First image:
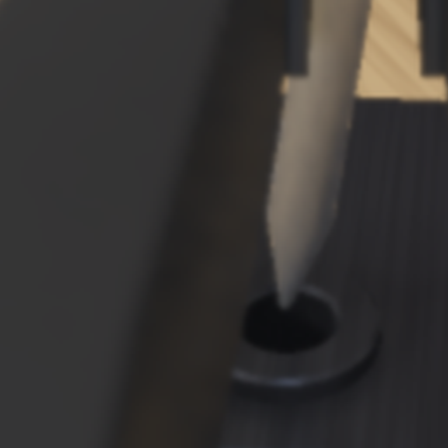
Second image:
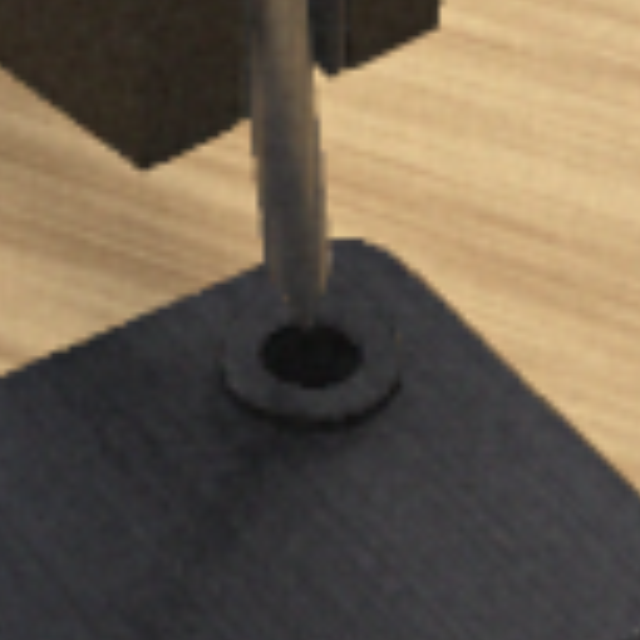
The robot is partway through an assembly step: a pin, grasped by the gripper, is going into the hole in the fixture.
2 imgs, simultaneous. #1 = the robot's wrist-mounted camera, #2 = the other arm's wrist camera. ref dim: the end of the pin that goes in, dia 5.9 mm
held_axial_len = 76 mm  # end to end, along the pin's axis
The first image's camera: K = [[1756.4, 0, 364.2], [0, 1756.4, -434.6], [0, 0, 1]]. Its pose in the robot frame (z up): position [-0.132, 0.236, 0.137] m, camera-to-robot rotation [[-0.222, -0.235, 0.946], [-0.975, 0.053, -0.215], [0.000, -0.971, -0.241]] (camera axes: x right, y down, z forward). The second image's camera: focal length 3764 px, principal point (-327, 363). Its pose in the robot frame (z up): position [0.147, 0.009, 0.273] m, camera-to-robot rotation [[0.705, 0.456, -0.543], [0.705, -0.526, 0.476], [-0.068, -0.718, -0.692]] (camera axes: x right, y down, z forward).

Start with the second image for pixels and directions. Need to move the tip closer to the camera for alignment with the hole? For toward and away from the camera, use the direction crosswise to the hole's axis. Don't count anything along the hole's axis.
Yes

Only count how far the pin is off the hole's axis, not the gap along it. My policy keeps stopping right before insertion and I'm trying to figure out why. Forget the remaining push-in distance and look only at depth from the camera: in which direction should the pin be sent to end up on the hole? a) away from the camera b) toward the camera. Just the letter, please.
b

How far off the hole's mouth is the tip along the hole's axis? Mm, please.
2 mm

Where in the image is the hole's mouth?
(310, 351)

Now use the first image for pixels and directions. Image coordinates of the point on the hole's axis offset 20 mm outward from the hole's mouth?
(285, 116)

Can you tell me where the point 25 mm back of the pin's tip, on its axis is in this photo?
(328, 49)

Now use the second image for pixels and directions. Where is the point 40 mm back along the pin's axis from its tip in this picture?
(272, 15)

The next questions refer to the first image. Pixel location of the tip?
(285, 304)

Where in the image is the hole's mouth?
(287, 317)

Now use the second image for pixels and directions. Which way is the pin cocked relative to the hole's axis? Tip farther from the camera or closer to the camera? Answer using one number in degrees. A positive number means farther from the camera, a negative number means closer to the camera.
+7

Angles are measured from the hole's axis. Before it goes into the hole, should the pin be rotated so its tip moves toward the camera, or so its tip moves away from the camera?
It should be rotated so its tip moves toward the camera.

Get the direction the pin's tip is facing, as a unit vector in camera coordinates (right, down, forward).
[0.19, 0.64, 0.75]

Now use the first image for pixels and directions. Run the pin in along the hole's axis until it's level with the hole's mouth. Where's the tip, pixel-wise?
(285, 325)

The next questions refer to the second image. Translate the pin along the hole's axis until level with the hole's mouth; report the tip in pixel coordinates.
(303, 344)

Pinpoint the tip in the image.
(305, 327)

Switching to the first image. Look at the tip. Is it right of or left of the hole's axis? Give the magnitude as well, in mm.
0 mm
